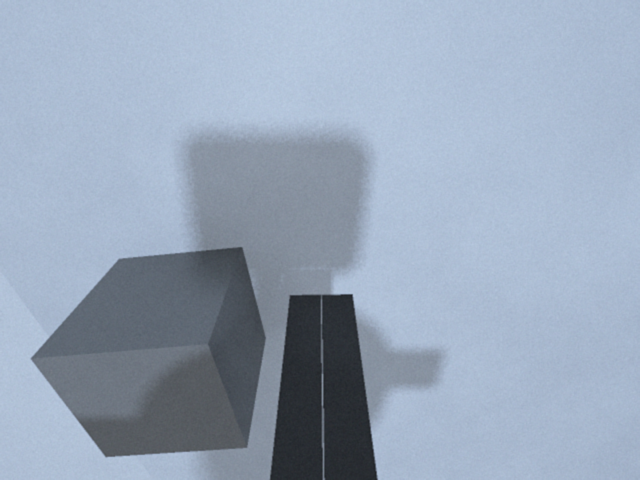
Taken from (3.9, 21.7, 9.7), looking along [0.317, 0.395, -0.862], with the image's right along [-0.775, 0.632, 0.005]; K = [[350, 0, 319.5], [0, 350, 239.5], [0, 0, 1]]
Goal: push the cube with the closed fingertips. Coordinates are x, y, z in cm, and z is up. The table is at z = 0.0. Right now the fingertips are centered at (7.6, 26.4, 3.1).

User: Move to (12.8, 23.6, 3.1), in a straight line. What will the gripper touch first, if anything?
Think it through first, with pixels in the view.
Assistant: Path of the gripper's tip: (321, 313) to (104, 344)
Height above the table: 3.1 cm to 3.1 cm
After 1.8 cm, a finger hits the cube at (218, 377).
Answer: The cube

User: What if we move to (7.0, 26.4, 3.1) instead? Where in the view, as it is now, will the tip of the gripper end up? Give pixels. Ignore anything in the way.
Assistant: (340, 301)
